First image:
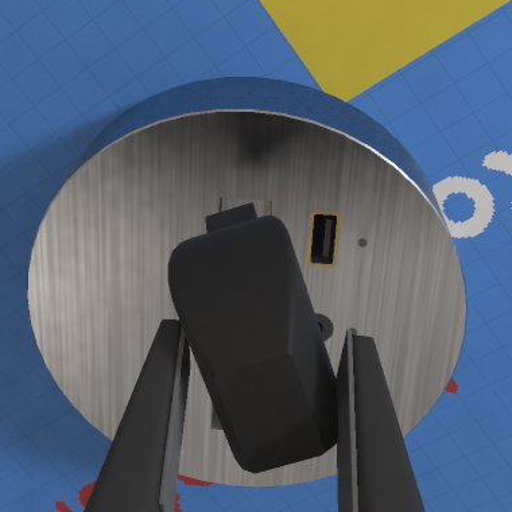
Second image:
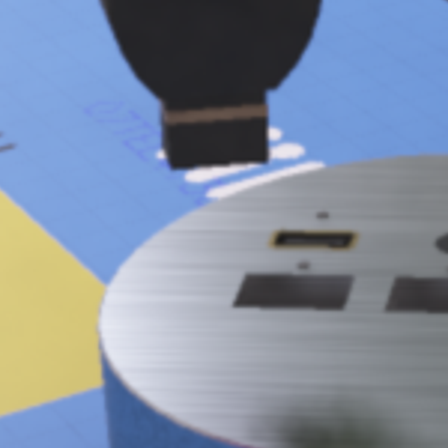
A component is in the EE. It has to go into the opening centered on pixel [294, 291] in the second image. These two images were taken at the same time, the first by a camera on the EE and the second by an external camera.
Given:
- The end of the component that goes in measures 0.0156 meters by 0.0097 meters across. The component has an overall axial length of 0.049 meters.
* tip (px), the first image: x=240, y=240
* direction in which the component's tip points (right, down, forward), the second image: [0.04, 0.96, 0.27]
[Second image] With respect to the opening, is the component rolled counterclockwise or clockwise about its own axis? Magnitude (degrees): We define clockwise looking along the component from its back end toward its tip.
counterclockwise, 19°
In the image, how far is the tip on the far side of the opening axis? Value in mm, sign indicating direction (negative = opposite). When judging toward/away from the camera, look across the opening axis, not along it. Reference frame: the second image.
+2.2
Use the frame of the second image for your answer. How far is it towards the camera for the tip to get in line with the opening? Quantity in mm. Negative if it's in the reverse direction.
+2.2
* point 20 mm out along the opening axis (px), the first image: x=239, y=280
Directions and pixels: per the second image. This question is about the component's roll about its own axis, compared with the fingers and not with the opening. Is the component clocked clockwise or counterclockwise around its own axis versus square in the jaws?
counterclockwise
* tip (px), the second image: x=215, y=158
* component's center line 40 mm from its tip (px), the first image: x=263, y=373
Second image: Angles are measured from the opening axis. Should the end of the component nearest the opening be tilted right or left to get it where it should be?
right
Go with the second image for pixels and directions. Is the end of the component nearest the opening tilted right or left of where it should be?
left
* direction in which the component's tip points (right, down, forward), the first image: [-0.03, -0.34, 0.94]
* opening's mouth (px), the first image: x=243, y=233
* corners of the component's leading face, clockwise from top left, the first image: x=206, y=216, x=251, y=202, x=272, y=264, x=229, y=277
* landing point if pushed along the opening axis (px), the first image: x=245, y=190
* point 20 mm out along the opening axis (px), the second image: x=286, y=176
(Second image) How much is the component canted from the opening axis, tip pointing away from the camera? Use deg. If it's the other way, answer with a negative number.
-8
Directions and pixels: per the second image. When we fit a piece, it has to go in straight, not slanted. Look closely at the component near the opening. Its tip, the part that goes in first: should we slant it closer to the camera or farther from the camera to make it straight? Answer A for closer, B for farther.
B
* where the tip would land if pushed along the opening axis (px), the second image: x=226, y=290
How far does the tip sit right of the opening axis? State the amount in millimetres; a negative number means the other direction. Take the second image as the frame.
-10.6
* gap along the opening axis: 22.8 mm
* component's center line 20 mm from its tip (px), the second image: x=210, y=33
